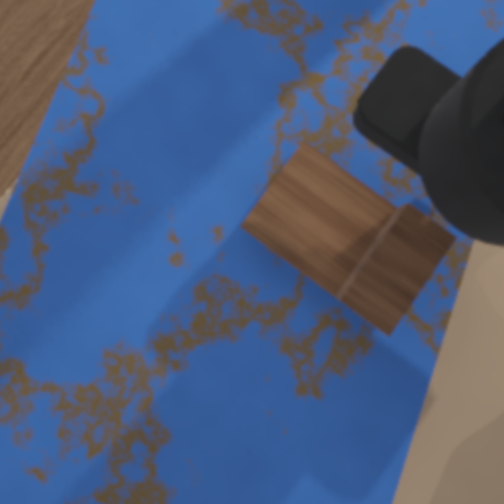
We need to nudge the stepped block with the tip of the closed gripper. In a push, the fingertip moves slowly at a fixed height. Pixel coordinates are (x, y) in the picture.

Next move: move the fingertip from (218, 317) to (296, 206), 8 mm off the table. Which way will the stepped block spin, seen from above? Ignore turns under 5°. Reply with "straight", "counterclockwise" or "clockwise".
clockwise
